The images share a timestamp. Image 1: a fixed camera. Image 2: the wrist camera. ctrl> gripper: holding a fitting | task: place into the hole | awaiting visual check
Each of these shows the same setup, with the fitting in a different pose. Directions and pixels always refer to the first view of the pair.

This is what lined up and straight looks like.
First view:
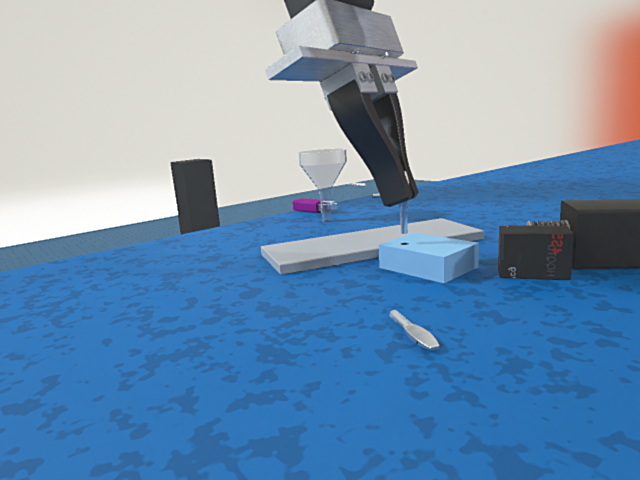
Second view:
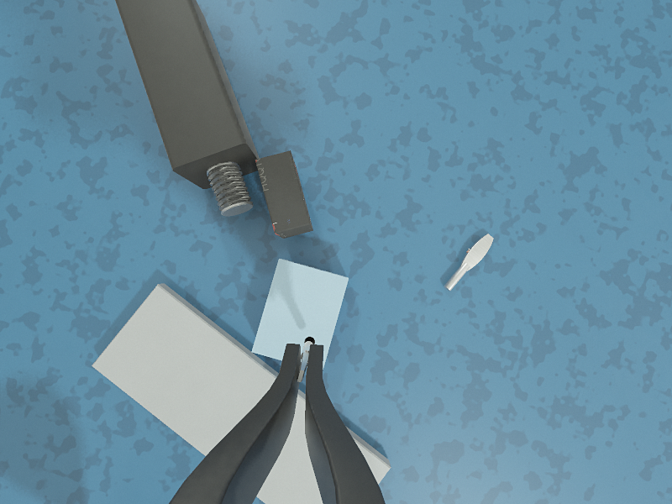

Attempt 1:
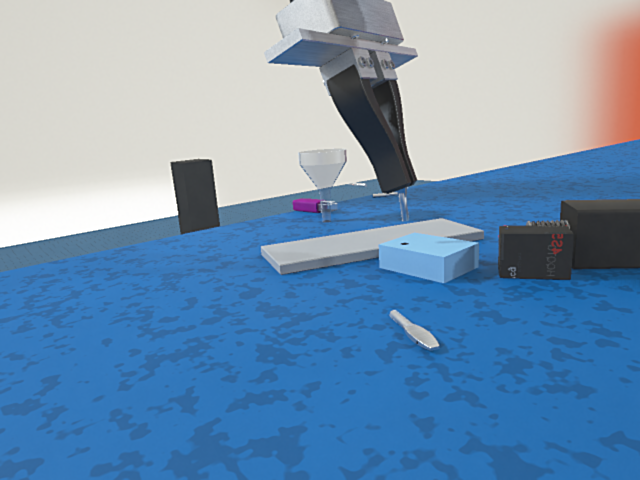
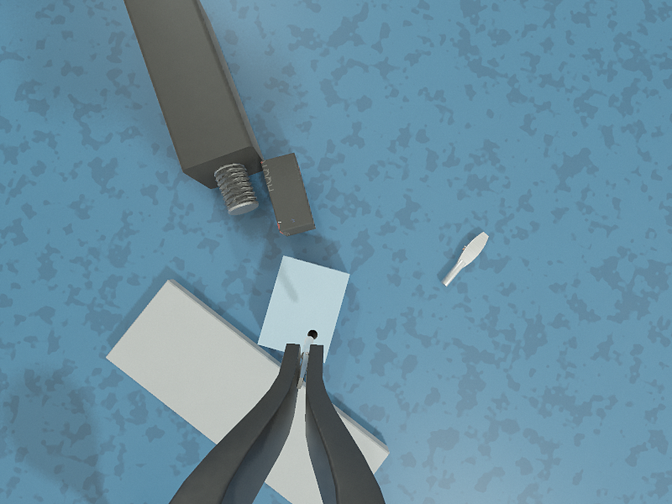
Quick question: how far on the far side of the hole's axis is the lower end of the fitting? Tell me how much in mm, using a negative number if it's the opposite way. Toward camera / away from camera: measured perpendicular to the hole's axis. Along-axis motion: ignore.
0
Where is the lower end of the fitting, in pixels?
(405, 220)
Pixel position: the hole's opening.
(404, 243)

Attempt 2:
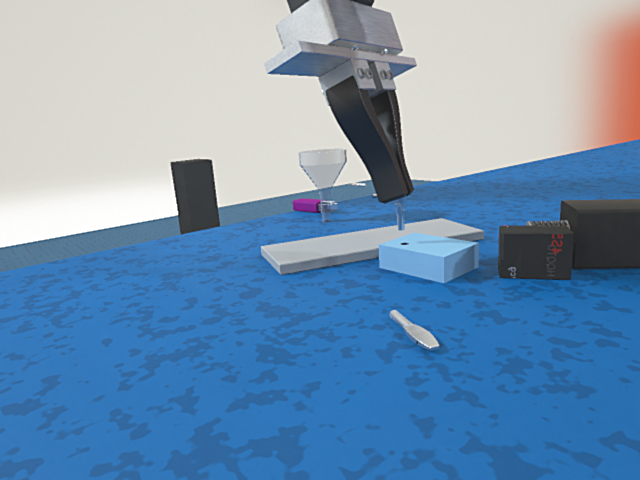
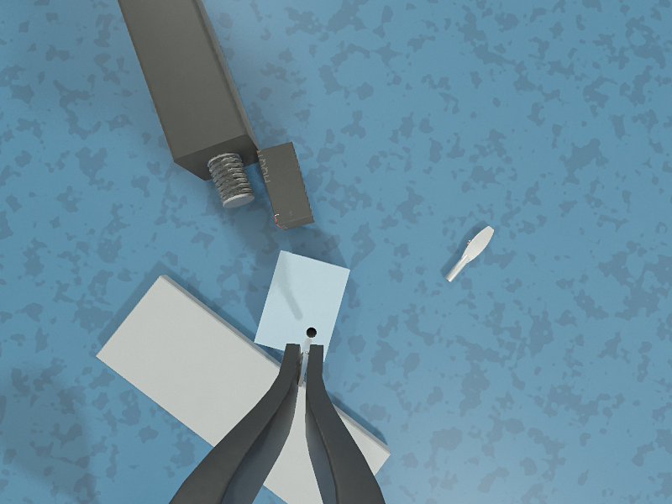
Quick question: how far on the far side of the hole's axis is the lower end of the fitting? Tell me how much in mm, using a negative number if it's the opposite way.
2
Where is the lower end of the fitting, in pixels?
(401, 229)
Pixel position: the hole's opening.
(404, 243)

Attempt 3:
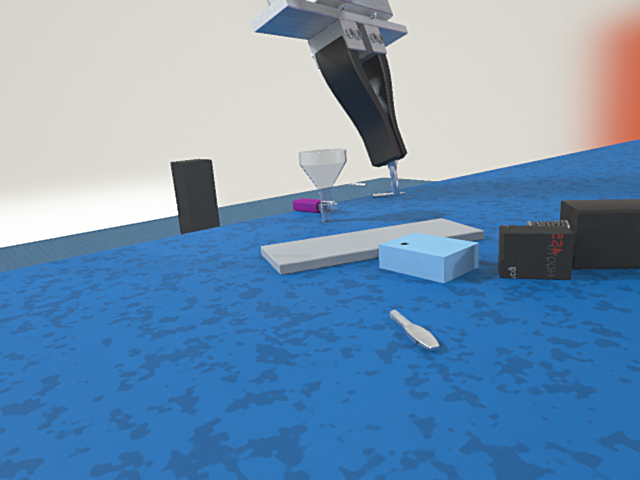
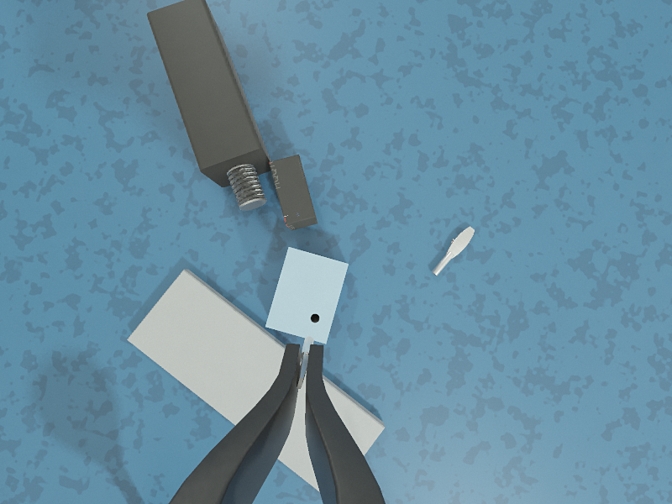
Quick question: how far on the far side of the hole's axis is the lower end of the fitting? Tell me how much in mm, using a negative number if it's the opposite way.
3
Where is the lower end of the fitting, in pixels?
(396, 194)
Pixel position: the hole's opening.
(404, 243)

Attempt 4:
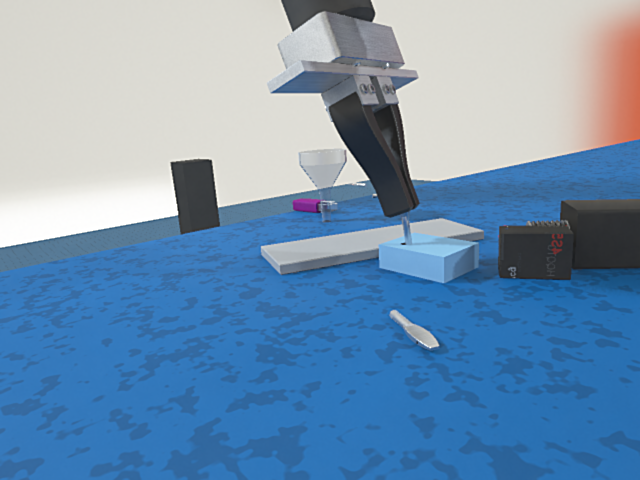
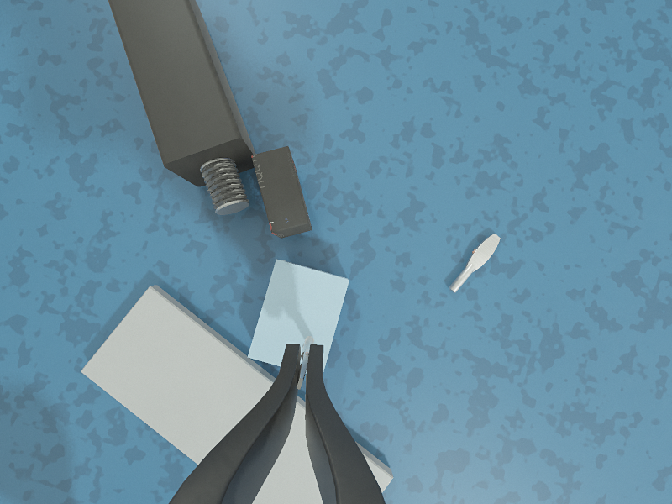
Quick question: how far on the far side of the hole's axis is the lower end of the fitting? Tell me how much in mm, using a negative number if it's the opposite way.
-2
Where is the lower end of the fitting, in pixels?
(408, 243)
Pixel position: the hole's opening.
(404, 243)
